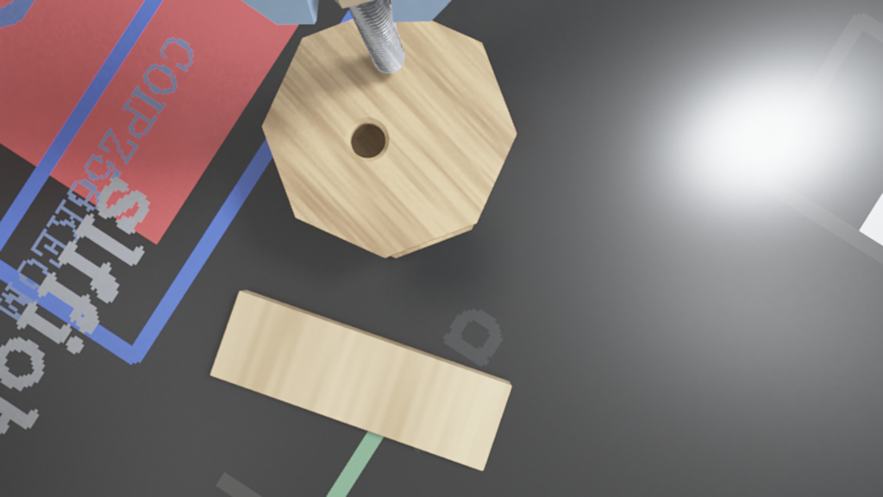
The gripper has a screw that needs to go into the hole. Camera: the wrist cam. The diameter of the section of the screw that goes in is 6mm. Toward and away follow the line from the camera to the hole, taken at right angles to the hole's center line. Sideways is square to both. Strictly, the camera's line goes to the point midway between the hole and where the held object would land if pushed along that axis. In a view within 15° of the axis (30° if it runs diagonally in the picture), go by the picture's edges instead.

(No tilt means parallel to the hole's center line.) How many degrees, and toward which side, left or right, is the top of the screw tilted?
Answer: 2 degrees, left
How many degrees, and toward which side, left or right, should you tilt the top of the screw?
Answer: 2 degrees, right
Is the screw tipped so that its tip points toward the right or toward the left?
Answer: Its tip points toward the right.
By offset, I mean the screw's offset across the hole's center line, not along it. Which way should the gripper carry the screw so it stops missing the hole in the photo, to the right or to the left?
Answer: It should carry it to the left.
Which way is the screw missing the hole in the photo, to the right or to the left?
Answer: It's missing it to the right.
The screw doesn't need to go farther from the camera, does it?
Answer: No, it doesn't.
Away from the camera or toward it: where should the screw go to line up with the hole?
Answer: Toward it
